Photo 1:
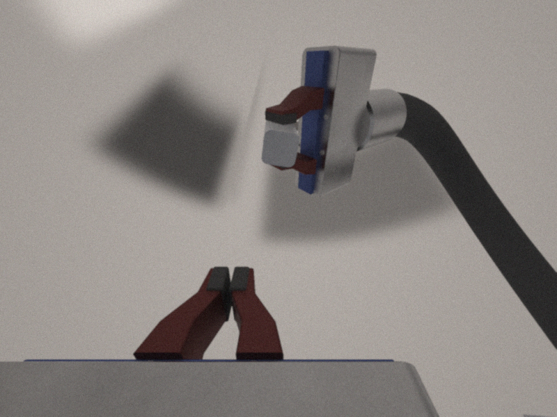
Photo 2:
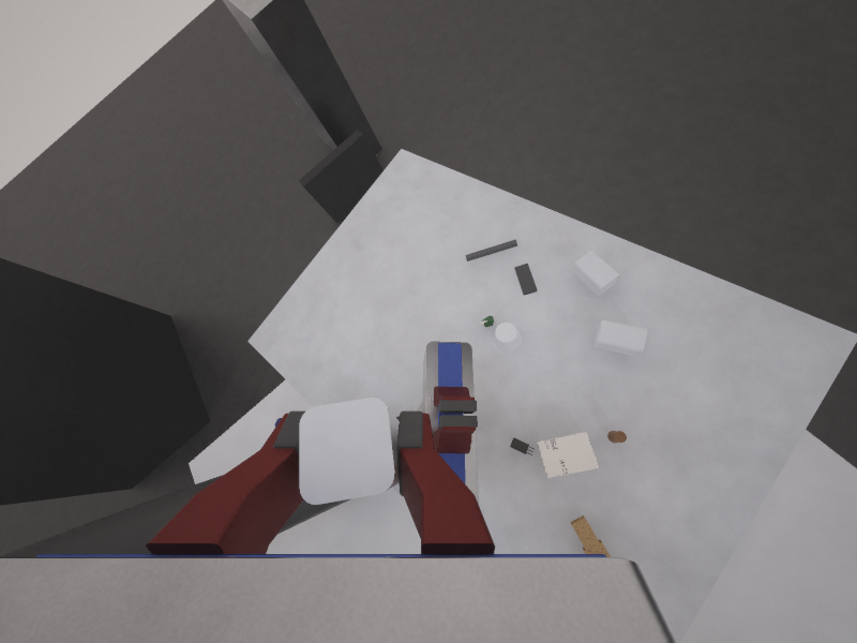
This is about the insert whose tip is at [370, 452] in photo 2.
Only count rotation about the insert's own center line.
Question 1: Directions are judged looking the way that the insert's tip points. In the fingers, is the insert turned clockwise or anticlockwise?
Anticlockwise
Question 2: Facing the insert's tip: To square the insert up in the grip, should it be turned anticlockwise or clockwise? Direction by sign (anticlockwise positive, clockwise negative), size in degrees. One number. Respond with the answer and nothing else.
9
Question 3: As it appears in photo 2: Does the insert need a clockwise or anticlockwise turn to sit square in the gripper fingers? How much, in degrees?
Clockwise, 9°
